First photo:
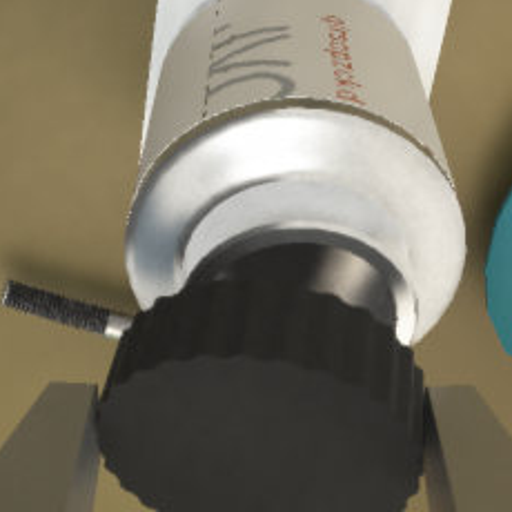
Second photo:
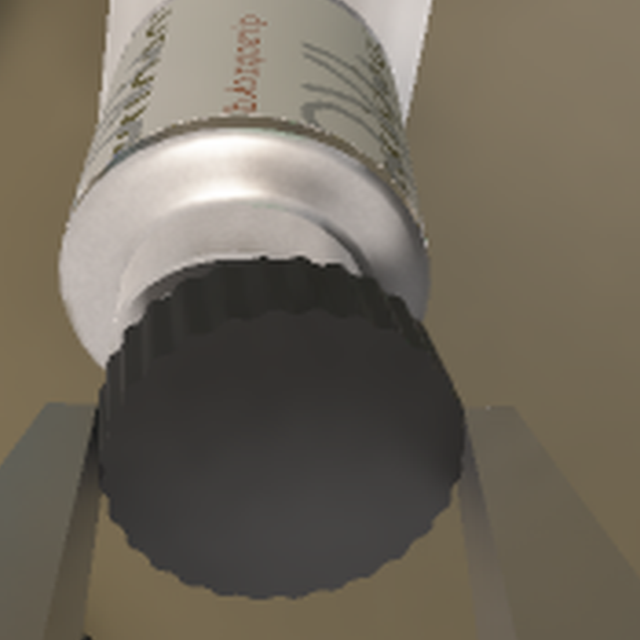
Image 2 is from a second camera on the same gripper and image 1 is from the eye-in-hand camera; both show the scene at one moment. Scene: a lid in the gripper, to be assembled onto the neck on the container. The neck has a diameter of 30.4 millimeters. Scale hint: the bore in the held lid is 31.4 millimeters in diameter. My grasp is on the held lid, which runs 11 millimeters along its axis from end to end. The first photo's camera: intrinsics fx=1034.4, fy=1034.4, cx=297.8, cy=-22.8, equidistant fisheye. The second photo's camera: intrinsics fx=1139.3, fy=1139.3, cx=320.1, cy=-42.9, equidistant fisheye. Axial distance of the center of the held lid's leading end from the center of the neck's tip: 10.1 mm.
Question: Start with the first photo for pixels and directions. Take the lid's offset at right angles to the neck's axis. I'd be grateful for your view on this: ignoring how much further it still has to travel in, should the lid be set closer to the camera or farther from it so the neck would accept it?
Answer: closer
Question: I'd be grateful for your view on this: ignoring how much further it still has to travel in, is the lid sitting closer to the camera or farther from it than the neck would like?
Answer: farther
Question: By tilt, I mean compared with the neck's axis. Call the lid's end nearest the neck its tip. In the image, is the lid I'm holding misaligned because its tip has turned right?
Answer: Yes
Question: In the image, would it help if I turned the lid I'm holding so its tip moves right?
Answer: No
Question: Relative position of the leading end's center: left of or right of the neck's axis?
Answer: Left
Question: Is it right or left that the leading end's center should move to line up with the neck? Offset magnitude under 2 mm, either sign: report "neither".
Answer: Right
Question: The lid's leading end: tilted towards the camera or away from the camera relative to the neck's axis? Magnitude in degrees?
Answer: Towards, 8°
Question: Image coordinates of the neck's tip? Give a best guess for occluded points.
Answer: [298, 323]
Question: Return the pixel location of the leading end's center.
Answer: [268, 388]
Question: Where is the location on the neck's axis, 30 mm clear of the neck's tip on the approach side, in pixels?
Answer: [306, 501]
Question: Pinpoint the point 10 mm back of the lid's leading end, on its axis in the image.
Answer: [257, 454]
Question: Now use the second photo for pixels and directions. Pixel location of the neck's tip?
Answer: [240, 361]
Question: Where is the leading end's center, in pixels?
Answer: [272, 407]
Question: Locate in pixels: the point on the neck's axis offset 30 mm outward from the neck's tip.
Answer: [231, 557]
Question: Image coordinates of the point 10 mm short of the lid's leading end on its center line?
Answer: [284, 461]
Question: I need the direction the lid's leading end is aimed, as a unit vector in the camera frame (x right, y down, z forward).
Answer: [-0.16, -0.20, 0.97]
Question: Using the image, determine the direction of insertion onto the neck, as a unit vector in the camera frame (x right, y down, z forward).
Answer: [-0.03, -0.34, 0.94]
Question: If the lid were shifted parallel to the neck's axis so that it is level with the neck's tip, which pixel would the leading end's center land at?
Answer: [272, 348]
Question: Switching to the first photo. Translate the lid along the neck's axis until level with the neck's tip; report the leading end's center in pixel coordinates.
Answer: [268, 335]
